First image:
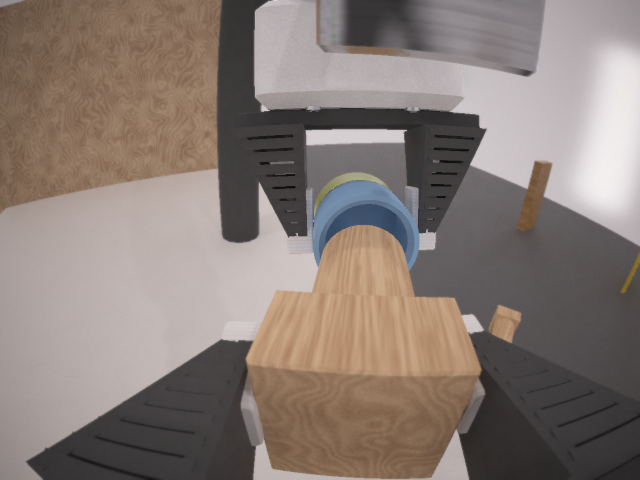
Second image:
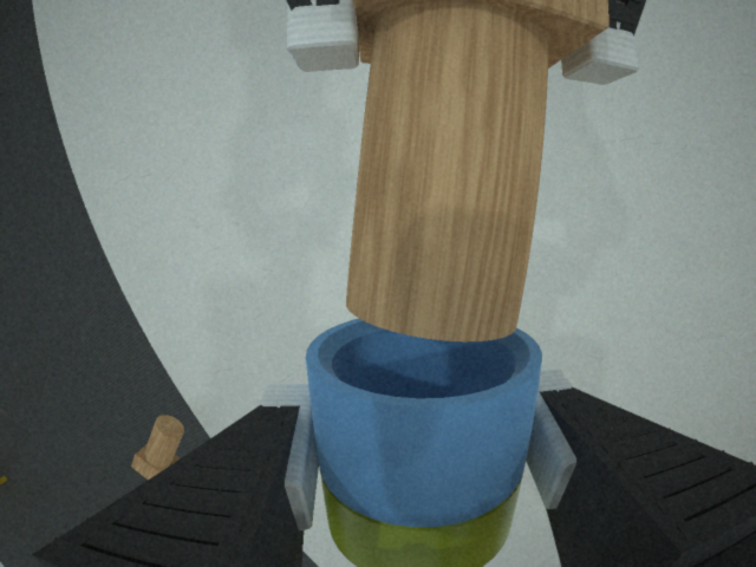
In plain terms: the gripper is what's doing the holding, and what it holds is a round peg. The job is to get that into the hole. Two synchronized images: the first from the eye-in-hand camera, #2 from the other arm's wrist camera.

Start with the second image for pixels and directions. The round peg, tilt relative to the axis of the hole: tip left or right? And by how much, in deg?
left, 7°

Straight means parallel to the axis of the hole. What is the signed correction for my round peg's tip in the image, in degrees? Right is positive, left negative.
7°

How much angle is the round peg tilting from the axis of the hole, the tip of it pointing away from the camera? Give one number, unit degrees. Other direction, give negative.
-2

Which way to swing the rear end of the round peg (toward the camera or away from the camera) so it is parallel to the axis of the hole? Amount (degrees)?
toward, 2°

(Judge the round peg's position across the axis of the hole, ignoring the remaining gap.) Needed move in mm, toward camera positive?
4.8 mm

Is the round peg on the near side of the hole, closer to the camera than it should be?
No

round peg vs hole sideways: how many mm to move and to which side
1.2 mm, left
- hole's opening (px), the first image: (367, 246)
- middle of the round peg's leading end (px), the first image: (363, 264)
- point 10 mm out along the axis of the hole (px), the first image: (372, 259)
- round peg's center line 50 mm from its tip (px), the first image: (360, 375)
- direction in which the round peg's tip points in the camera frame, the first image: [0.11, -0.40, 0.91]
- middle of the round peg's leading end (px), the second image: (431, 310)
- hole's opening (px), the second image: (424, 345)
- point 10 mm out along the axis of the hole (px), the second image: (424, 283)
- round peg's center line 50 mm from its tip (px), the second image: (463, 17)
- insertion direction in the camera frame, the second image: [0.03, 0.97, 0.24]
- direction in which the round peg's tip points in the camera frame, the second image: [-0.10, 0.97, 0.22]
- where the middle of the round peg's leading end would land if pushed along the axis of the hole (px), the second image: (431, 334)
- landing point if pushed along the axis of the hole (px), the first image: (361, 259)

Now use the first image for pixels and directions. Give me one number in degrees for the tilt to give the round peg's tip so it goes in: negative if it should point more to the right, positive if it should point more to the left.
+8°
